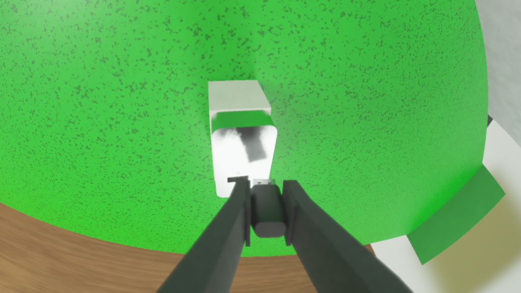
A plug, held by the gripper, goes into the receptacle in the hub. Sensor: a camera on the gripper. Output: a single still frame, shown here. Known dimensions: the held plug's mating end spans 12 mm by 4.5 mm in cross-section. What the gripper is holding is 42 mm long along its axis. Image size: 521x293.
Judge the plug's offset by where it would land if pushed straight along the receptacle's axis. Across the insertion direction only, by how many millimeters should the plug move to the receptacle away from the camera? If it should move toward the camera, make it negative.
+3 mm

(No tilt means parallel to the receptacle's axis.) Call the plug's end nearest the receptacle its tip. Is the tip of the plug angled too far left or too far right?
Too far right

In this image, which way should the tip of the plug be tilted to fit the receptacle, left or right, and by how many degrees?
Left, 6 degrees

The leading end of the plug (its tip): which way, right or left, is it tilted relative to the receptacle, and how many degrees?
Right, 6°

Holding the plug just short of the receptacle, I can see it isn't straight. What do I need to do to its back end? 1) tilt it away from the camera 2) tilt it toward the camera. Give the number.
1

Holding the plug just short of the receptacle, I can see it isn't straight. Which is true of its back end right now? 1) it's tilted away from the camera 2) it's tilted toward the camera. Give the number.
2

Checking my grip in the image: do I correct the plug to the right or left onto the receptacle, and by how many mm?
Left, 14 mm

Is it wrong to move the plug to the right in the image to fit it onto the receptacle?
Yes

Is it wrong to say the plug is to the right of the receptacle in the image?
No
